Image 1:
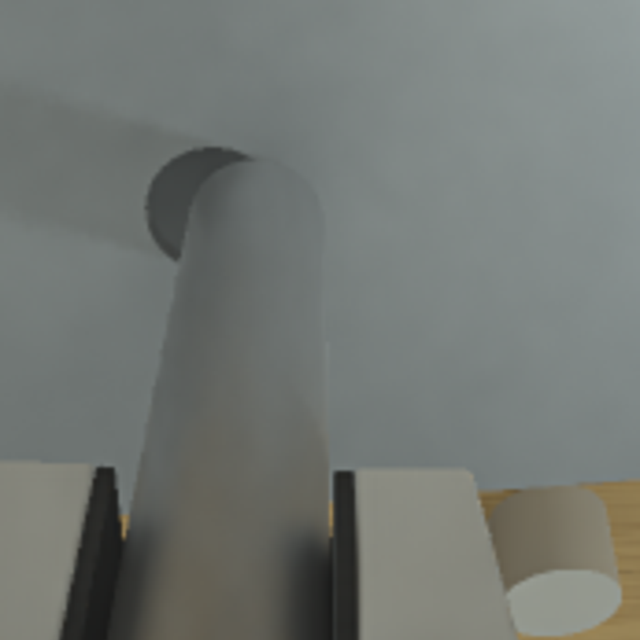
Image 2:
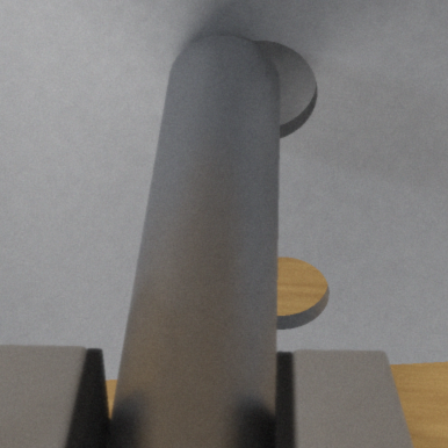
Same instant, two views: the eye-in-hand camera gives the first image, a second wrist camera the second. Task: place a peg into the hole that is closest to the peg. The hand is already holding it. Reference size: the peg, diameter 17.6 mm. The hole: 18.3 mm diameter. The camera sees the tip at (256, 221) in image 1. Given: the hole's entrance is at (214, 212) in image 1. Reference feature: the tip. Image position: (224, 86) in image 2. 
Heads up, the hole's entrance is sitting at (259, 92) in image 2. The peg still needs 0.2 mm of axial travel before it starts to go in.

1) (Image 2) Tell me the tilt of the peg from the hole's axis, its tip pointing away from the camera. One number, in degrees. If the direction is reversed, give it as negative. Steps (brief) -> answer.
If it were straight, the peg would be seen about 31° from end-on
It's seen about 31° from end-on
Its back end leans 31 - 31 = 0°
Answer: 0
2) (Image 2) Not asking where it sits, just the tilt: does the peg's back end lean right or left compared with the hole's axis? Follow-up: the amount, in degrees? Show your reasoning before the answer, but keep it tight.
Tip at (224, 86)
50 mm back along its center line: (204, 301)
If it were straight, that would be at (209, 300)
The difference has a component of 4.4 px left
At about 8.26 px/mm, that's 4.4 / 8.26 = 0.5 mm
Its back end leans asin(0.5 / 50) = 1° that way, so its tip points right
Answer: 1 degree left
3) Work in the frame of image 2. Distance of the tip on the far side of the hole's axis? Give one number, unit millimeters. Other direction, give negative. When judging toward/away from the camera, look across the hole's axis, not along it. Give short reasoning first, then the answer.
Image 2: tip at (224, 86), hole at (259, 92)
Image 1: tip at (256, 221), hole at (214, 212)
Let g be the gap along the axis, d the offset away from image 2's camera, and s the offset to the right in image 2
s ≈ -5.6 mm
In image 2 it looks -0.9 mm out along the axis: 0.51 g + 0.86 d + 0.03 s = -0.9
In image 1 it looks 0.2 mm out along the axis: 0.41 g - 0.9 d + 0.14 s = 0.2
Solving: g = 0.2 mm, d = -1.0 mm
Answer: -1.0
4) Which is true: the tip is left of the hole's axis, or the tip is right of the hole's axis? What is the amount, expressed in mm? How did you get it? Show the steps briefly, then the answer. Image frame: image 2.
Tip at (224, 86), hole at (259, 92)
Gap along the axis ≈ 0.2 mm
Pushed straight in, it lands at (224, 85)
Its miss has a component of 35.3 px left
Scale that way ≈ 6.34 px/mm
Offset = 35.3 / 6.34 = 5.6 mm
Answer: 5.6 mm left
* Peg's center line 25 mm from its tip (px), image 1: (248, 311)
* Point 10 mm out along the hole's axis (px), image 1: (208, 244)
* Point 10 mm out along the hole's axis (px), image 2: (258, 127)
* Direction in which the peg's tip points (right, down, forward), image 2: [0.03, -0.68, 0.73]
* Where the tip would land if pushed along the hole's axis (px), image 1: (256, 221)
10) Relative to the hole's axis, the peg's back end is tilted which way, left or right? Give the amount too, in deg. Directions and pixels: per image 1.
1 degree right
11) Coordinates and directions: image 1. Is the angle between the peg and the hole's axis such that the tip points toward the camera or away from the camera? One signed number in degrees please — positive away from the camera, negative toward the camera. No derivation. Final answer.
0
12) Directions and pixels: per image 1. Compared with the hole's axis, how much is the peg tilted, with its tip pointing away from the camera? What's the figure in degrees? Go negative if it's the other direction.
0
